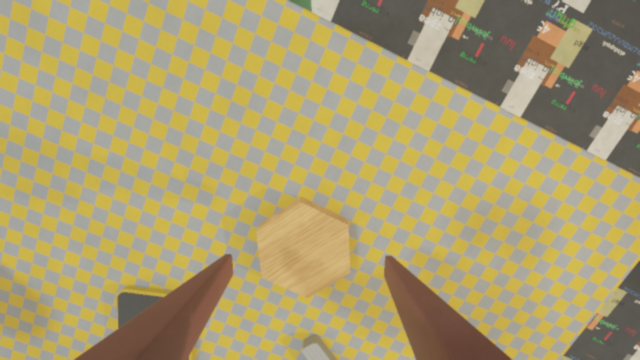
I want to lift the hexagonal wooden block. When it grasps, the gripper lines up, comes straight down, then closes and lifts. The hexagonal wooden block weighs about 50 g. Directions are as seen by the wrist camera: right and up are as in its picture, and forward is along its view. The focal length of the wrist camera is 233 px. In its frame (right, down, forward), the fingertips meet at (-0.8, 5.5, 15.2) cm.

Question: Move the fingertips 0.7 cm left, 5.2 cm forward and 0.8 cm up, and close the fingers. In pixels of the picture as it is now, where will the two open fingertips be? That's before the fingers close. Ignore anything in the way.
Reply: (246, 233) and (360, 234)

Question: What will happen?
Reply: It's held firmly, and lifts cleanly.
